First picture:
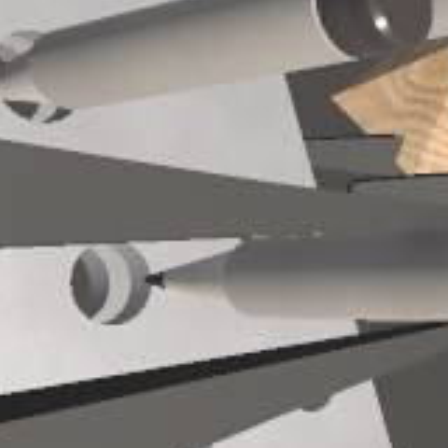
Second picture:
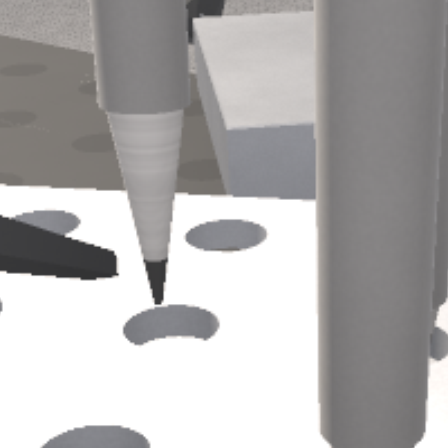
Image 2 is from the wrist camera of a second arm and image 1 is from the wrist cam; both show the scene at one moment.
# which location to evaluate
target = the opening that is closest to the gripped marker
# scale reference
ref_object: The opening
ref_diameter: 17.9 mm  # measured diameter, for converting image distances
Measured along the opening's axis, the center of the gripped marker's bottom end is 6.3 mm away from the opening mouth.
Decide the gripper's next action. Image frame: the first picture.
Tilt the gripped marker's back end 4° further from the camera, pivoting on its leading end. Move the gripped marker 3 mm nearer to the camera. Then slide it straight in.
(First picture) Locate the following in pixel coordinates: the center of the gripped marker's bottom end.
(147, 279)
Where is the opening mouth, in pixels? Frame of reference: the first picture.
(112, 282)
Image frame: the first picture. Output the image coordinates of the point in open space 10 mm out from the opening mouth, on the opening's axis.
(144, 280)
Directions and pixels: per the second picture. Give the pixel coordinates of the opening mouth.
(171, 326)
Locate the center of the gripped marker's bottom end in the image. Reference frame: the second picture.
(158, 303)
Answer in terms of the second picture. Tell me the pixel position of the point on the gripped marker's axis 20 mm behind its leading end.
(151, 193)
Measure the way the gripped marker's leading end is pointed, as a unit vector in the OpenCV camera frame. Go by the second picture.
[0.00, 0.87, 0.49]
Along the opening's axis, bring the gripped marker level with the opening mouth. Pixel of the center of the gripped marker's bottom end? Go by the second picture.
(161, 334)
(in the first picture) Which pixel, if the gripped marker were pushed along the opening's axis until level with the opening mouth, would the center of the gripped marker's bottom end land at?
(127, 280)
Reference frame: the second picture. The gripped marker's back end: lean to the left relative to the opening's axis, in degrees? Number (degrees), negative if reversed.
-2
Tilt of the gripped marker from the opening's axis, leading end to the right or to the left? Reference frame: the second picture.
left
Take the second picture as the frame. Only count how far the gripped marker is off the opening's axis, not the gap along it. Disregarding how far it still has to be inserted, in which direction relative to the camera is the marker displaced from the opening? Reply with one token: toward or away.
toward
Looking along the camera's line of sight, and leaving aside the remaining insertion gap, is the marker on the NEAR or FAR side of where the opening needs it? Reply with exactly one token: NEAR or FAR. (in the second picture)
NEAR
